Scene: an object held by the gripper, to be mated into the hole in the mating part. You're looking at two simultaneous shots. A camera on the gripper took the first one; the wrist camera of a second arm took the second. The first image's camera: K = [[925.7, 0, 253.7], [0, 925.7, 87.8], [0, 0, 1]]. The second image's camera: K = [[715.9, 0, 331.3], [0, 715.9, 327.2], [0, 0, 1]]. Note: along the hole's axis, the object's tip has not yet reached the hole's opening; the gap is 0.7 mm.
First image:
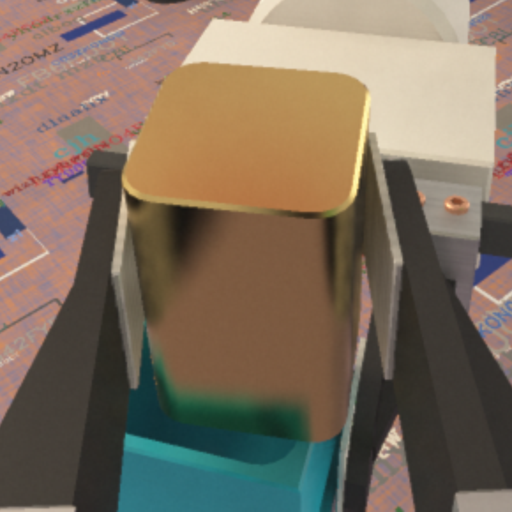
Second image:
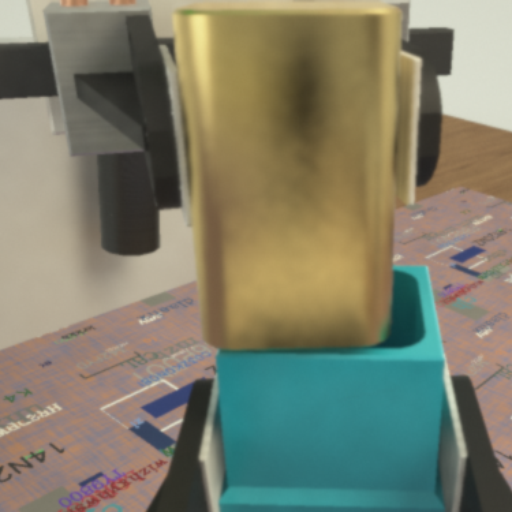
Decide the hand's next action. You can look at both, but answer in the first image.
Tilt the object's back end 2 deg farther from the camera, pivoting on its tip. Twist it 5 deg clockwise, as seen from its back end. Shift the object 6 mm left and 1 mm closer to the camera. Then slide it straight in.
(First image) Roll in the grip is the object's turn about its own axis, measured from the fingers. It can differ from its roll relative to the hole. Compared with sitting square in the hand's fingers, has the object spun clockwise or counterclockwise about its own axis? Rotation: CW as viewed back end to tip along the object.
Clockwise
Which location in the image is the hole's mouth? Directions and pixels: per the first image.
[219, 368]
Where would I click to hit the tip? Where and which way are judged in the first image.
[263, 354]
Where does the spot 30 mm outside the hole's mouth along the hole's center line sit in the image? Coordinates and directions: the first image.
[207, 200]
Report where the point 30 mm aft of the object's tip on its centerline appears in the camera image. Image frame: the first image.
[254, 192]
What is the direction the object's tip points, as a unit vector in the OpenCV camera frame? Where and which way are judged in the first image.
[0.04, 0.80, 0.60]
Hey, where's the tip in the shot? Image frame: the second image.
[296, 309]
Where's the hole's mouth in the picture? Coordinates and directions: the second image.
[333, 304]
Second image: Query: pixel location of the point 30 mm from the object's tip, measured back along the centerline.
[290, 89]
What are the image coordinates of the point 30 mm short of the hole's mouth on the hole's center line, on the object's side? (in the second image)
[332, 92]
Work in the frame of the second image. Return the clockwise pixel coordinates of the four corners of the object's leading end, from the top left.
[219, 279], [372, 276], [390, 346], [202, 351]
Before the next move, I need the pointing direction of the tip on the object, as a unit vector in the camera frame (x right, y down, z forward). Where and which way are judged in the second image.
[0.00, 0.90, 0.44]
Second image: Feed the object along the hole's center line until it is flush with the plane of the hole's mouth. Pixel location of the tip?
[296, 313]
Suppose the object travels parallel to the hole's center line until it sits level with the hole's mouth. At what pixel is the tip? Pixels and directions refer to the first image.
[263, 357]
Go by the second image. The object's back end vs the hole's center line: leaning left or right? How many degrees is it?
0 deg
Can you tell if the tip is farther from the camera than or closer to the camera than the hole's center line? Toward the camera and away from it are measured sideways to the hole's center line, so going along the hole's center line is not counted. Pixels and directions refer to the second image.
Closer
